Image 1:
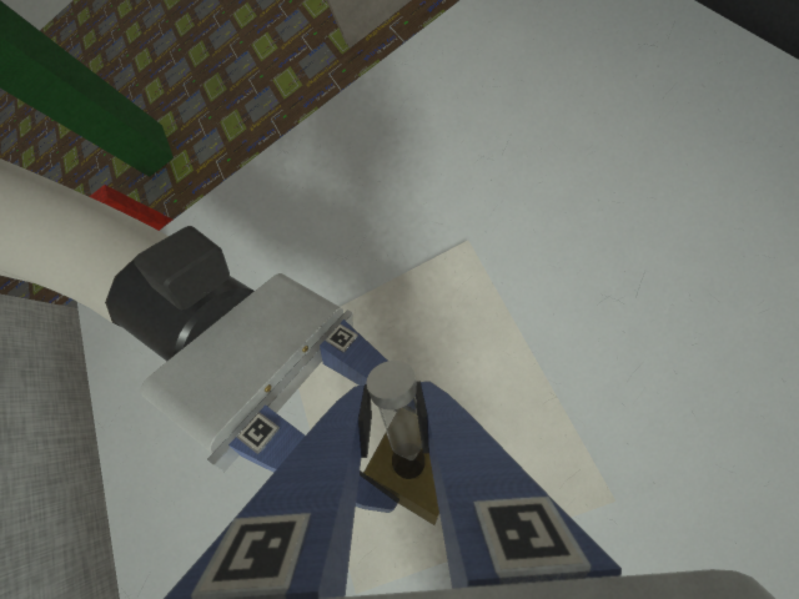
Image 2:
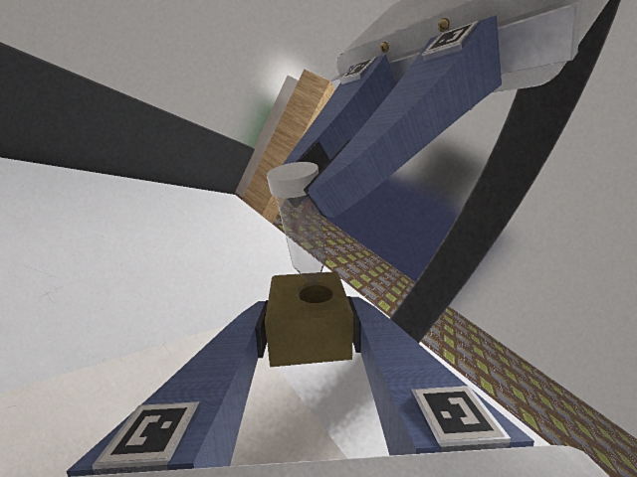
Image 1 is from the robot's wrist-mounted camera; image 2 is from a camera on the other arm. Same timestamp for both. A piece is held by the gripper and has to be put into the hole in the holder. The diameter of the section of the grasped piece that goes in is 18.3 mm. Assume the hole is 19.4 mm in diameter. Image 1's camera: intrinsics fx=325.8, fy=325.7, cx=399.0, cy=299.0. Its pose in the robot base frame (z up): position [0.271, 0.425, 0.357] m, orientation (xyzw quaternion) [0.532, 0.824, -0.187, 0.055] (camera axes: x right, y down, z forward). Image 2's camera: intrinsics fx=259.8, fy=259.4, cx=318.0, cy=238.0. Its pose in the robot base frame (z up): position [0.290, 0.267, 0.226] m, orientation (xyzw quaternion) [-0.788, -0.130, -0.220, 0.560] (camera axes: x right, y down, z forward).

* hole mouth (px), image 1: [408, 459]
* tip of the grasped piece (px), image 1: [411, 456]
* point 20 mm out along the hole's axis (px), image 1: [408, 447]
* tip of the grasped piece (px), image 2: [313, 283]
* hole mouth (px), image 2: [315, 291]
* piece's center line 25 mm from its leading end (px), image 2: [306, 247]
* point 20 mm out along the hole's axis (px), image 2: [314, 259]
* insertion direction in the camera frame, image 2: [0.02, 0.94, 0.34]
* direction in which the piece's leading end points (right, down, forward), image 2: [0.13, 0.83, 0.55]
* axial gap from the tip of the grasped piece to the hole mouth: 4.8 mm
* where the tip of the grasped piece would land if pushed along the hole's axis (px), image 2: [313, 290]
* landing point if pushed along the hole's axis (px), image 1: [411, 459]
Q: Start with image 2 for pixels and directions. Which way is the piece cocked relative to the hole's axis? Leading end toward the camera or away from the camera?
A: away
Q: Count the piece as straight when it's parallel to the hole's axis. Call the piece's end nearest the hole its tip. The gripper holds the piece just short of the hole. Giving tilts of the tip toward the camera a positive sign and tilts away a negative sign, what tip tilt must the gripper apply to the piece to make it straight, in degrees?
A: +13°
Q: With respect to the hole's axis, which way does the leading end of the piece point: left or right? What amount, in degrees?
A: 6° right
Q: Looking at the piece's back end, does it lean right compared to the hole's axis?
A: no
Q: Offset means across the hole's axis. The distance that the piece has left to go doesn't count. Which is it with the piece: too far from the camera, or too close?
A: Too far from the camera, 1.4 mm.
